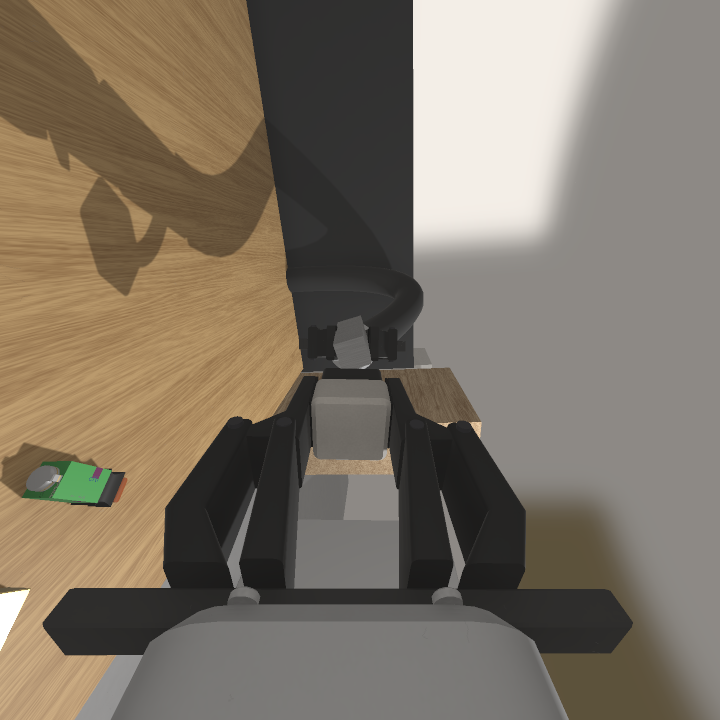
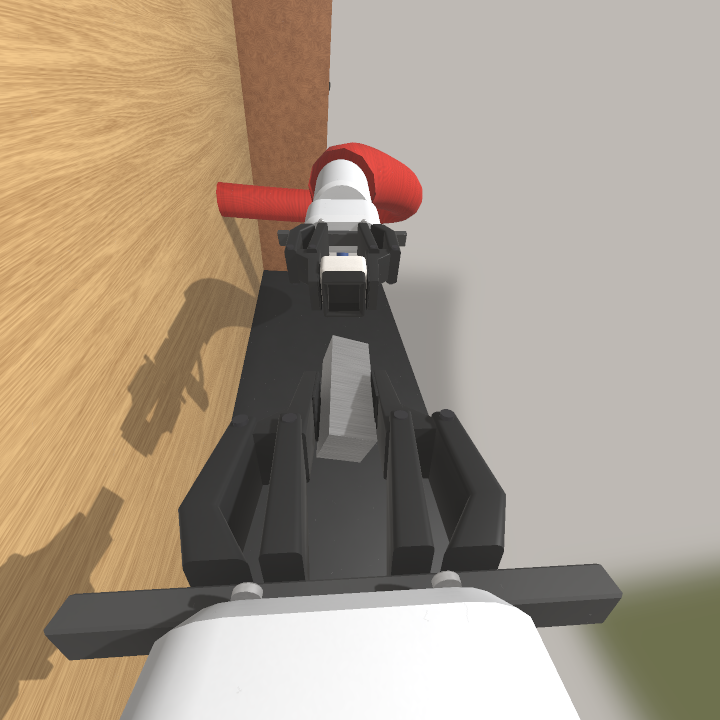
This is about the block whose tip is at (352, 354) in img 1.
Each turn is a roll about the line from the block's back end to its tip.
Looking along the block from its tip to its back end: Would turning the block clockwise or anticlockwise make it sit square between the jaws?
Clockwise
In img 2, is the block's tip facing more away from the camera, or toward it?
Away
